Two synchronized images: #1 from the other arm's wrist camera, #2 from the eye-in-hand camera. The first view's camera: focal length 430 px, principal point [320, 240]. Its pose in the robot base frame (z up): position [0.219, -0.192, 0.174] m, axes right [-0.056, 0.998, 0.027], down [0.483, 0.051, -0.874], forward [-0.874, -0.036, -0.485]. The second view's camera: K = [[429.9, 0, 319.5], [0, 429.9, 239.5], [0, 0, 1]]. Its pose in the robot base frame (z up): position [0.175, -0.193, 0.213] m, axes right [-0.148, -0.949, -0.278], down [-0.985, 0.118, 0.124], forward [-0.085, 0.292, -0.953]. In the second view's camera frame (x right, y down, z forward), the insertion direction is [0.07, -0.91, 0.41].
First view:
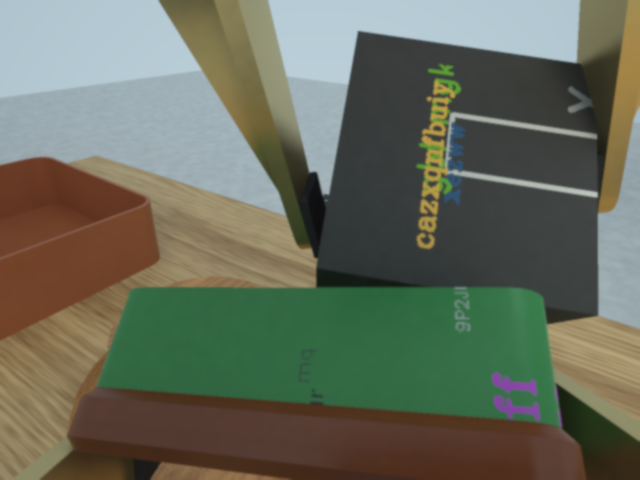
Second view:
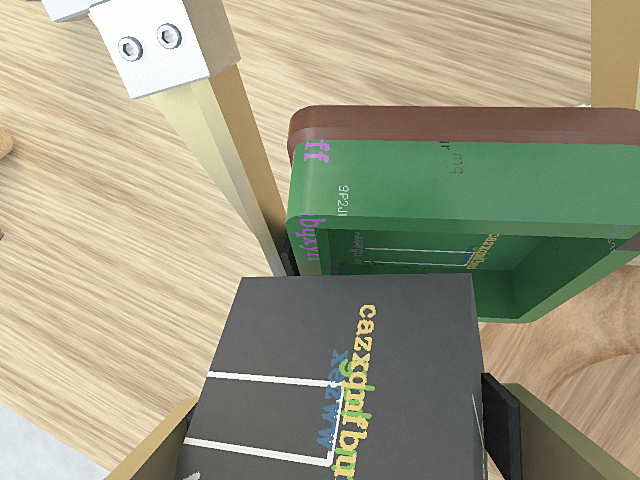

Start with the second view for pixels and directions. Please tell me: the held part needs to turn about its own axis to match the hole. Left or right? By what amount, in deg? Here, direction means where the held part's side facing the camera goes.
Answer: 17° right

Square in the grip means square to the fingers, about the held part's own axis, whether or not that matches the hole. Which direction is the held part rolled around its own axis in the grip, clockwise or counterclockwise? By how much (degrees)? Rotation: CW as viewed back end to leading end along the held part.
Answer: 15° counterclockwise

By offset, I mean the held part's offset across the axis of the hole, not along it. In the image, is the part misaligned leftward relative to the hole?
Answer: Yes

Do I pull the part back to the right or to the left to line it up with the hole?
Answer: right

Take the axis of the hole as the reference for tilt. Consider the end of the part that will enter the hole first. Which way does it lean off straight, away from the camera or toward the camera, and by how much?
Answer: Away from the camera, 12°

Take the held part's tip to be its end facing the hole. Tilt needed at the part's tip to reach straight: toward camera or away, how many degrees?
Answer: Toward, 12°

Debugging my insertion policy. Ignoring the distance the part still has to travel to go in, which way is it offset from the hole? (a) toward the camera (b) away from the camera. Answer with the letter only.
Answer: b

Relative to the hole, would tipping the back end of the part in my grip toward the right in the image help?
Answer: Yes

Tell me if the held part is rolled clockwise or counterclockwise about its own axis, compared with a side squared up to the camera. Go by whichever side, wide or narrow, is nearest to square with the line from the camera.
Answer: Counterclockwise
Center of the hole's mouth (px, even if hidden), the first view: [347, 350]
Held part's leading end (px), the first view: [421, 309]
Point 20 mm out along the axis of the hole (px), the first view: [355, 263]
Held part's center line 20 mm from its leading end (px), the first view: [430, 221]
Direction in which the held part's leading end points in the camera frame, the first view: [-0.17, 0.95, -0.27]
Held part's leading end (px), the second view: [373, 328]
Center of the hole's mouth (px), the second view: [438, 283]
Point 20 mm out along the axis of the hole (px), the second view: [442, 373]
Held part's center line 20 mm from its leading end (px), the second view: [361, 418]
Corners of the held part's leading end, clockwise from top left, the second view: [241, 276], [471, 272], [485, 373], [315, 362]
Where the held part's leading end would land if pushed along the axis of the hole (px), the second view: [374, 285]
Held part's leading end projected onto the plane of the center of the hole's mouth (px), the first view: [421, 358]
